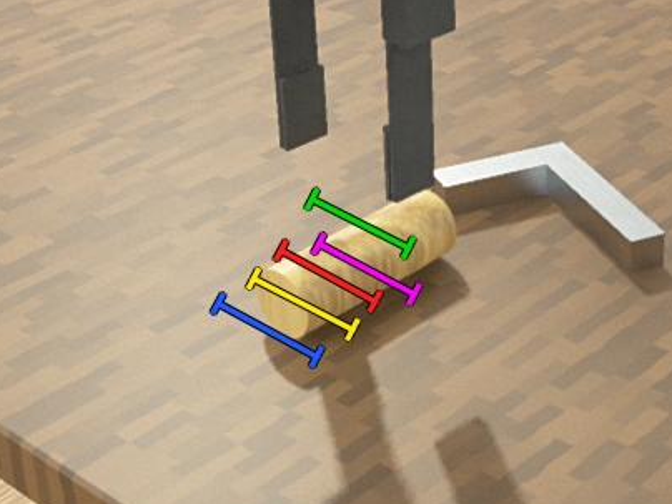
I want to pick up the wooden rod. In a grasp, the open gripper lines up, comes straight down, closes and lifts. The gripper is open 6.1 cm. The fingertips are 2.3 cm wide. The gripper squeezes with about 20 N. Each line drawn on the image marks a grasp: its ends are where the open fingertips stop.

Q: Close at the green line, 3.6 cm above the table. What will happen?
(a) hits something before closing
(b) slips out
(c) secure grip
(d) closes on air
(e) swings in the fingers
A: d
